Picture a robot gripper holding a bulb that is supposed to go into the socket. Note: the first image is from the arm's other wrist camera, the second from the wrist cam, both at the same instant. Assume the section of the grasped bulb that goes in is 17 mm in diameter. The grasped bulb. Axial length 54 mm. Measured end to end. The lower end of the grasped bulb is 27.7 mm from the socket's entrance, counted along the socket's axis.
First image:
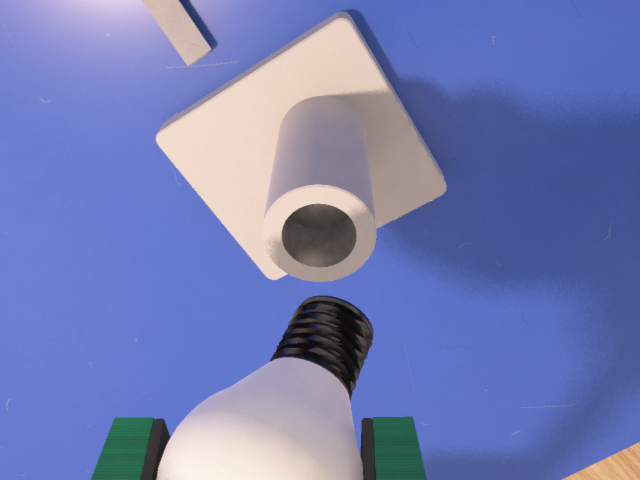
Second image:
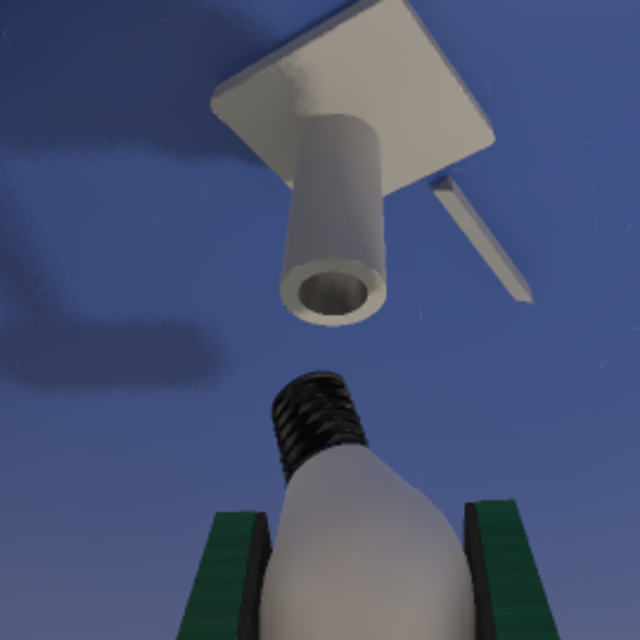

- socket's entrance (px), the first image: (319,236)
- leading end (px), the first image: (335,323)
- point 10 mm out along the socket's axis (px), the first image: (318,260)
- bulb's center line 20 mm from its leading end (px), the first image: (299,402)
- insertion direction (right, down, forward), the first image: [0.02, -0.54, 0.84]
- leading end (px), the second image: (309,398)
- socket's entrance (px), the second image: (333,294)
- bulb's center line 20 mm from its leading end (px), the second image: (336,493)
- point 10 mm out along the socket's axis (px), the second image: (331,330)
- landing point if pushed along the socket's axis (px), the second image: (317,286)
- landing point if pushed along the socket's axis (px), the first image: (335,248)

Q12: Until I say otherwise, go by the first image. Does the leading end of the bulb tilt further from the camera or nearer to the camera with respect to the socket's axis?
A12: nearer

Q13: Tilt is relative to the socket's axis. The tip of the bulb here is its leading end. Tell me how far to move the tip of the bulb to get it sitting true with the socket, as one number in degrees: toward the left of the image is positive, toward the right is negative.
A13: 19°

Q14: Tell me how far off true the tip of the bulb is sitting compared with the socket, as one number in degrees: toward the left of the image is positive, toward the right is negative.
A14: -19°

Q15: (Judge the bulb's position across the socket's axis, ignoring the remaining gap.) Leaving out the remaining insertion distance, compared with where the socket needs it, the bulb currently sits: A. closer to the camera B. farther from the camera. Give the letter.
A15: B

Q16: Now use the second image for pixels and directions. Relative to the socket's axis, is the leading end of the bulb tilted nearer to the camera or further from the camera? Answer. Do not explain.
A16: further

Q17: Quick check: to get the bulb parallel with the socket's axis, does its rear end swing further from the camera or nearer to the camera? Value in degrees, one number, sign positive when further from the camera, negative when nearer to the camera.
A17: 10

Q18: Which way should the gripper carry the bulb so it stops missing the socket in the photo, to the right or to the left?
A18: It should carry it to the right.

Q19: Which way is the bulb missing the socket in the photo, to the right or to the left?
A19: It's missing it to the left.
